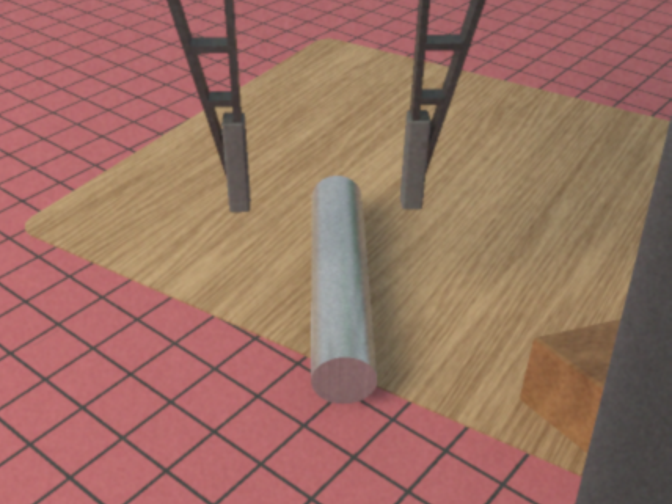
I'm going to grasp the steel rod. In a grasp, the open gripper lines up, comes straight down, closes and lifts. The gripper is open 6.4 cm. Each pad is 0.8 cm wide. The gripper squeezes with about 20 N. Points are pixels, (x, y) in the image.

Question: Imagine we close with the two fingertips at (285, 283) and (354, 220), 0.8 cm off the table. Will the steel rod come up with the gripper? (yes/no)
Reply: no
